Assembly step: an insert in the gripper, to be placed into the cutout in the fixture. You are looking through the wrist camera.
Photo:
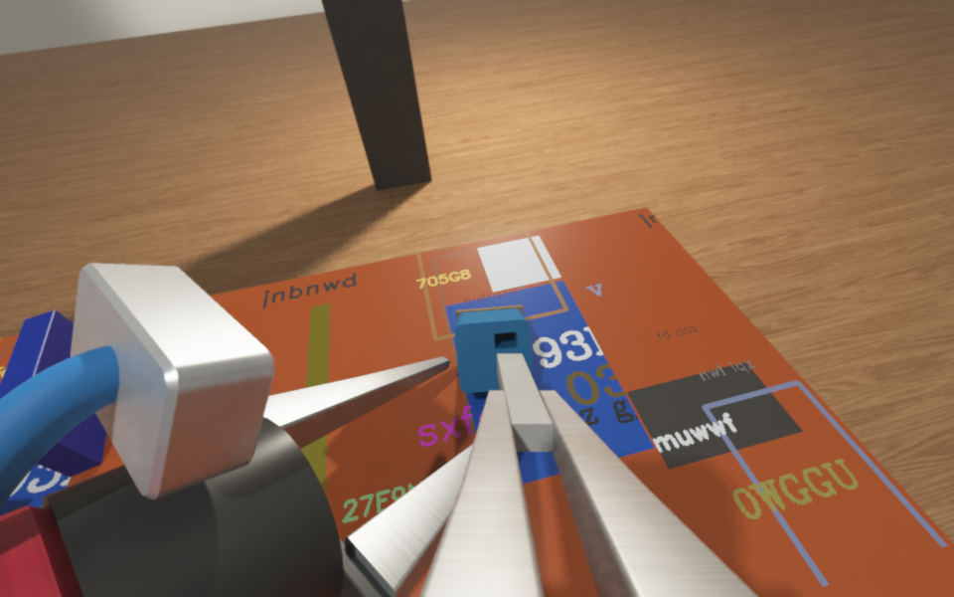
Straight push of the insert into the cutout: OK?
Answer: Not yet. Roll the insert 4.7 deg counterclockwise, as seen from its back end. Move the insert 1 mm right. Then push it straight in.
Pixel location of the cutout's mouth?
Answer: [505, 341]
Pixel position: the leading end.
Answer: [509, 362]
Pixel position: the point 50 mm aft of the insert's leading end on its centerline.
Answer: [521, 402]
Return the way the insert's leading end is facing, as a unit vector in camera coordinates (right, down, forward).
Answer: [-0.01, -0.14, 0.99]
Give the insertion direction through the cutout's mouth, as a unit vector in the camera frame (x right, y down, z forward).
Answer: [0.00, -0.14, 0.99]
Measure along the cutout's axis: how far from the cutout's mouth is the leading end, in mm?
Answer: Can't tell exactly from nearly end-on: about 38 to 64 mm. A look from the side would help.
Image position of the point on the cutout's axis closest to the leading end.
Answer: [512, 363]
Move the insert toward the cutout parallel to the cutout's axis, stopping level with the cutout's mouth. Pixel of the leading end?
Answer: [503, 340]
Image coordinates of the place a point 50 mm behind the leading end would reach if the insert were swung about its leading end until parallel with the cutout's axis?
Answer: [520, 402]
